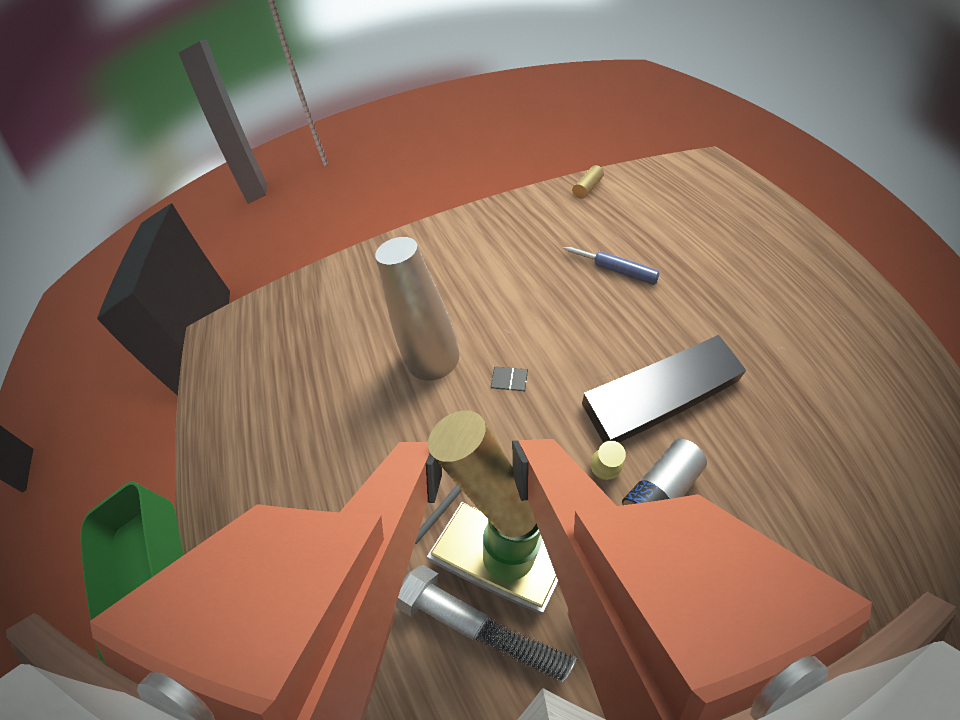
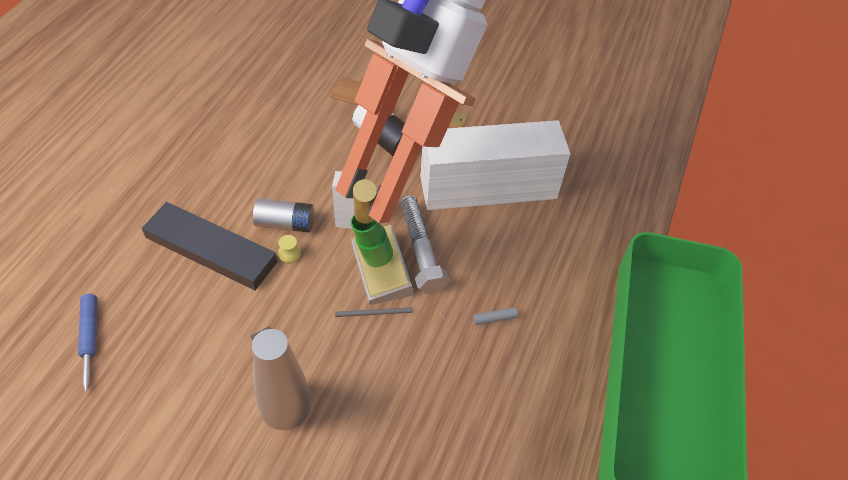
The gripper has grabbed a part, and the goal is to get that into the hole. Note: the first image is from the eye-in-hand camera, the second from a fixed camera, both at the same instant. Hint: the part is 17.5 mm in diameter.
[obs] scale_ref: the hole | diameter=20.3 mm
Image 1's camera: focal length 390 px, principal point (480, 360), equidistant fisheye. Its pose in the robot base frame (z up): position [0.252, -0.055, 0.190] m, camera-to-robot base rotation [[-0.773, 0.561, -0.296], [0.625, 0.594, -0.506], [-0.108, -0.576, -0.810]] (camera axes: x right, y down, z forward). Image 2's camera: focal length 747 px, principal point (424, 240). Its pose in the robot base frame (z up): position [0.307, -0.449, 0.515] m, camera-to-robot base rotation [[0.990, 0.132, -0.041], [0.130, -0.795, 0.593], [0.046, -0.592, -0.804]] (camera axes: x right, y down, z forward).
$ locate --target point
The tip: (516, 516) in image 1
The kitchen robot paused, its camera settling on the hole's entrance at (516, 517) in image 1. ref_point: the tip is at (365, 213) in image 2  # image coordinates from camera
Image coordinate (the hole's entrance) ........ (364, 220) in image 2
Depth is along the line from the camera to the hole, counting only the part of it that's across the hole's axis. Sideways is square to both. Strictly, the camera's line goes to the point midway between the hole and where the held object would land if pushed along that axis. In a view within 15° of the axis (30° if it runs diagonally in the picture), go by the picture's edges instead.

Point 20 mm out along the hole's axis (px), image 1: (520, 495)
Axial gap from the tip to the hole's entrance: 7 mm
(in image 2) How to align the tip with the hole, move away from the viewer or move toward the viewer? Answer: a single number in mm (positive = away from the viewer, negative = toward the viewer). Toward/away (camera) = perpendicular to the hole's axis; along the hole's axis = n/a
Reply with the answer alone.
0
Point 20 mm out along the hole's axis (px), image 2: (358, 206)
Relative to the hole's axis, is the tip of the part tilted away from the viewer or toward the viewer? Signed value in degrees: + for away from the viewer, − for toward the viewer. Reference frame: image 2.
+21
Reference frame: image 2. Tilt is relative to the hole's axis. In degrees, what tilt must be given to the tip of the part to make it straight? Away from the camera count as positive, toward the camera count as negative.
-21°
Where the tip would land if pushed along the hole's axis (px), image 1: (514, 523)
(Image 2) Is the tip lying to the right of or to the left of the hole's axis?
Right
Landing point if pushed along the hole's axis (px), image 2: (367, 218)
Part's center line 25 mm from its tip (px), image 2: (365, 203)
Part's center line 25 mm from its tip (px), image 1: (493, 486)
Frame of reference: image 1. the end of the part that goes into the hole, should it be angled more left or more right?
left
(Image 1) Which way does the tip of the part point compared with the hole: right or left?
Right
